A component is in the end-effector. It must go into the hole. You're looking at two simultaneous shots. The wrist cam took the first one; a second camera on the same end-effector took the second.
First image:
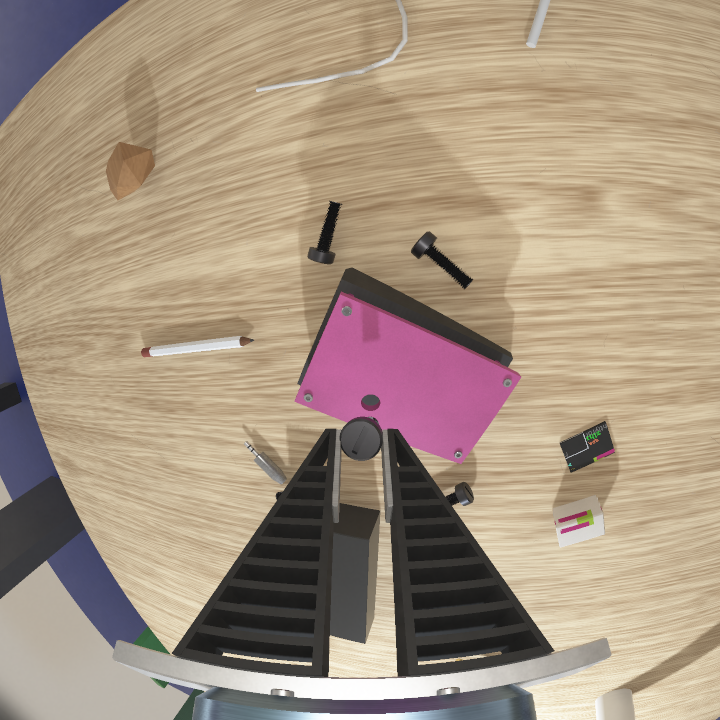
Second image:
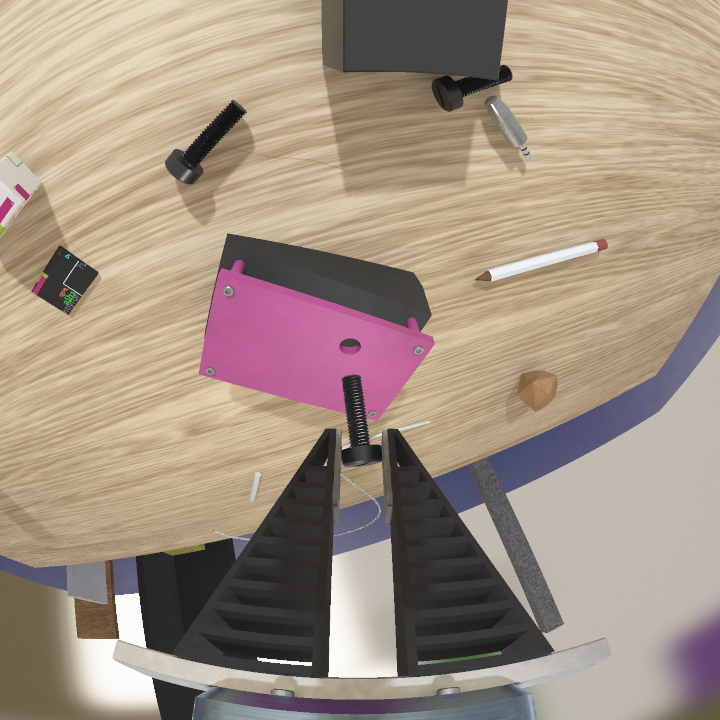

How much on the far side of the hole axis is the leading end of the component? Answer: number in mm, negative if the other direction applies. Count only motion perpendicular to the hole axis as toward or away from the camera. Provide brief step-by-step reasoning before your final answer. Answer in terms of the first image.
The first image: leading end at (370, 425), hole at (370, 402)
The second image: leading end at (351, 377), hole at (350, 346)
Let g be the gap along the axis, d the offset away from the first image's camera, and s the offset to the right in the first image
s ≈ 0.0 mm
In the first image it looks 9.8 mm out along the axis: 0.51 g + 0.86 d = 9.8
In the second image it looks 12.2 mm out along the axis: 0.66 g - 0.75 d - 0.01 s = 12.2
Solving: g = 18.8 mm, d = 0.3 mm
So: 0.3
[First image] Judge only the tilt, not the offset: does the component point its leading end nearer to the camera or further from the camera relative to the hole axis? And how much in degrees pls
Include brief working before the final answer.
Leading end at (370, 425)
30 mm back along its center line: (361, 438)
If it were straight, that would be at (369, 470)
The difference has a component of 27.1 px nearer to the camera
At about 2.13 px/mm, that's 27.1 / 2.13 = 12.7 mm
Its tail end leans asin(12.7 / 30) = 25° that way, so its leading end points further from the camera
So: 25 degrees further
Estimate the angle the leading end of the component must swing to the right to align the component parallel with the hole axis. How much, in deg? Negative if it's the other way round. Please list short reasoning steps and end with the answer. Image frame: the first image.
Leading end at (370, 425)
30 mm back along its center line: (361, 438)
If it were straight, that would be at (369, 470)
The difference has a component of 8.0 px to the left
At about 2.76 px/mm, that's 8.0 / 2.76 = 2.9 mm
Its tail end leans asin(2.9 / 30) = 6° that way, so its leading end points to the right
So: -6
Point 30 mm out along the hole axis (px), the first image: (369, 440)
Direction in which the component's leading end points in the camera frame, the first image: [0.13, 0.01, 0.99]
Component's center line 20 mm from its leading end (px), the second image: (357, 427)
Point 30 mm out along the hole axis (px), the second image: (352, 400)
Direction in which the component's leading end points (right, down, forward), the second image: [-0.13, -0.92, 0.36]
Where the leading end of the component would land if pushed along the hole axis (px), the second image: (350, 346)
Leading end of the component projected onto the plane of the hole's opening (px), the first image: (370, 403)
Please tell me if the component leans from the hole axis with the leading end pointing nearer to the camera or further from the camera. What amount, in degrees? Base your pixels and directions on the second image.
25 degrees nearer
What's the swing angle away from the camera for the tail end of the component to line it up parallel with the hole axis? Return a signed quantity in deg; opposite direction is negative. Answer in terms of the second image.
-25
